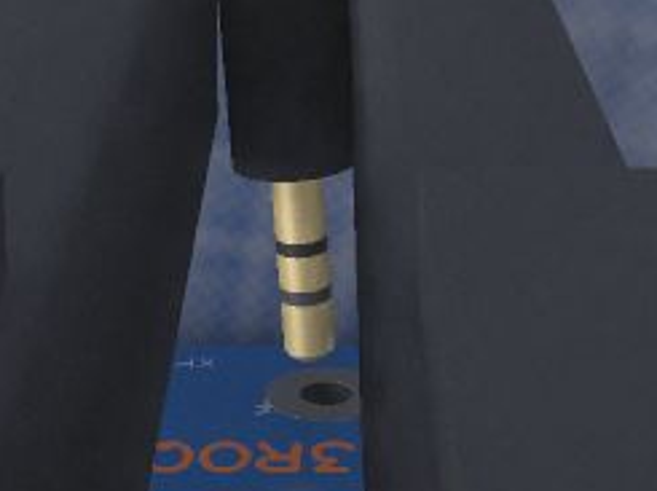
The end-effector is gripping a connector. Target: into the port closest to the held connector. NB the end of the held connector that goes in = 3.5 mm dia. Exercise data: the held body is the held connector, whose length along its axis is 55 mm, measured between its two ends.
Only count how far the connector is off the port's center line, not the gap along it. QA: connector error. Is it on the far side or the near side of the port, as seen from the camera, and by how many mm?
Near side, 3.9 mm
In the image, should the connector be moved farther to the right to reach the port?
Yes
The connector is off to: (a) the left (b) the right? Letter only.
a
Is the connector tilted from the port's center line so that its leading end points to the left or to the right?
Right
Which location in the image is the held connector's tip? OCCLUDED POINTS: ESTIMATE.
[310, 353]
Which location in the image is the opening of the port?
[327, 393]
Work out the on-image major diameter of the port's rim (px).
53
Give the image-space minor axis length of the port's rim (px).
23
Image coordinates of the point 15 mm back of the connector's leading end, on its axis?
[294, 146]
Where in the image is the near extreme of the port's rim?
[327, 405]
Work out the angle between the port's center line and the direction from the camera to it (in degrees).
65
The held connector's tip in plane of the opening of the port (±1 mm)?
No
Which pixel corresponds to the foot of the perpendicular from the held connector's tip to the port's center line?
[327, 330]
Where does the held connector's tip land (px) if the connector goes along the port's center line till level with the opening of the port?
[310, 418]
